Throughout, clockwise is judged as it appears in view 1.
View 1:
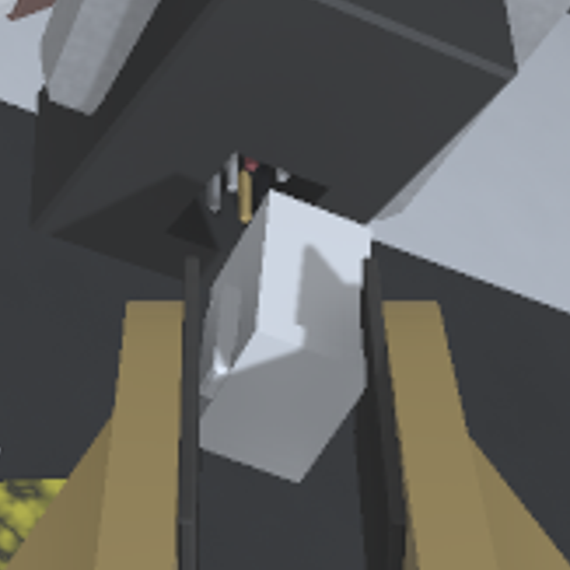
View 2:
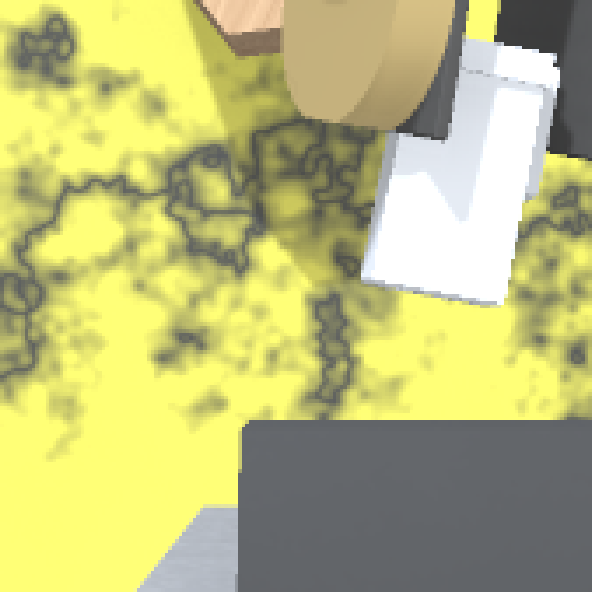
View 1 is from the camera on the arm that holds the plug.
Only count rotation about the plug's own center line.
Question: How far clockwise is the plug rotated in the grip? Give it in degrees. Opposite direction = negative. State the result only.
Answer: +23
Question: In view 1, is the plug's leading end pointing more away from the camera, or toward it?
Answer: Away
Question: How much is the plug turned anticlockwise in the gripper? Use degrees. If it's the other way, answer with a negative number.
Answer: -23
